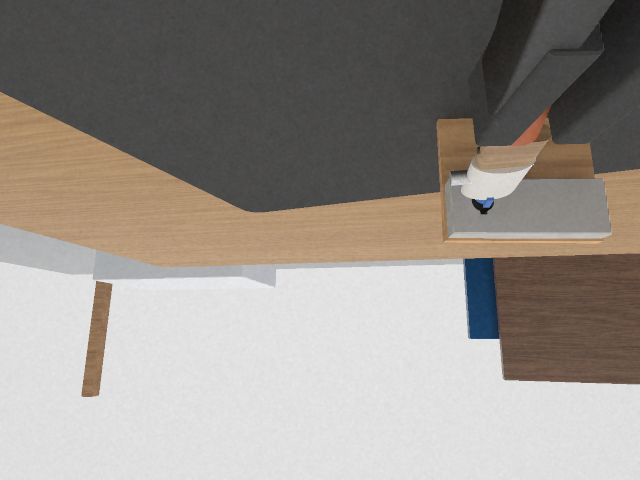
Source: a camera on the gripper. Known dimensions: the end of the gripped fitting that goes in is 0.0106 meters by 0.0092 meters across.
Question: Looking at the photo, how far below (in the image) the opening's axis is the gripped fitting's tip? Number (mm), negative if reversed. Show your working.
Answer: Tip at [484, 193], opening at [482, 200]
Gap along the axis ≈ 14.4 mm
Pushed straight in, it lands at [473, 204]
Its miss has a component of 3.3 px toward the bottom of the picture
Scale that way ≈ 2.14 px/mm
Offset = 3.3 / 2.14 = 1.5 mm
=> 1.5

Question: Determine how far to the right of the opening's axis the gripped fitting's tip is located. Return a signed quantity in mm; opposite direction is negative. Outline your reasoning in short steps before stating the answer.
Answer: Tip at [484, 193], opening at [482, 200]
Gap along the axis ≈ 14.4 mm
Pushed straight in, it lands at [473, 204]
Its miss has a component of 9.4 px to the left
Scale that way ≈ 2.26 px/mm
Offset = 9.4 / 2.26 = 4.2 mm
=> -4.2

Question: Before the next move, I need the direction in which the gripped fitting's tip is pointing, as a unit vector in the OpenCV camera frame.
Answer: [0.18, 0.23, 0.95]

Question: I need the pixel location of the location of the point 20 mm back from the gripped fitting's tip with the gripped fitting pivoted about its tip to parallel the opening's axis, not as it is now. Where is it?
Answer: [502, 176]
